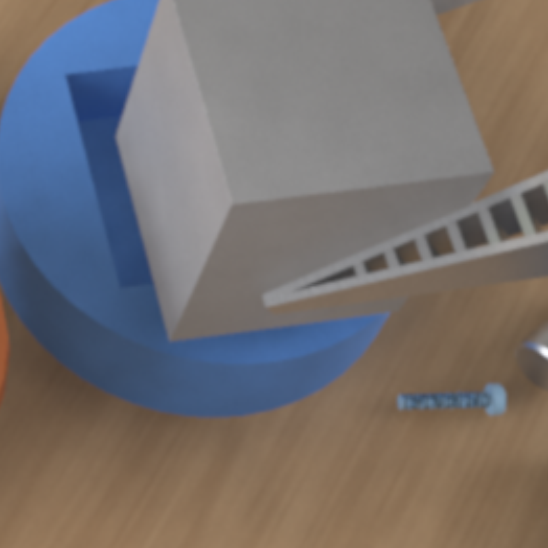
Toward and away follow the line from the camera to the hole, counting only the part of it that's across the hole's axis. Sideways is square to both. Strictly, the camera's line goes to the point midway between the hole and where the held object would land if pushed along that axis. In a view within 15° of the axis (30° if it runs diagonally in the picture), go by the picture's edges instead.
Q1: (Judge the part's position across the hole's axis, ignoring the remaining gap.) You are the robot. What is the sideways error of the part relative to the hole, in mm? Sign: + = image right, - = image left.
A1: +14 mm
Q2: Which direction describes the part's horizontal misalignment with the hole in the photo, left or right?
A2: Right
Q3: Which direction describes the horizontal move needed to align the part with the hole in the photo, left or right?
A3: Left
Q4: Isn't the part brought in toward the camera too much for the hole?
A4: Yes
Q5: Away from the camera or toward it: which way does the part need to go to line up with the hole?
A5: away
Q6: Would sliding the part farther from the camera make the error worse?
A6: No
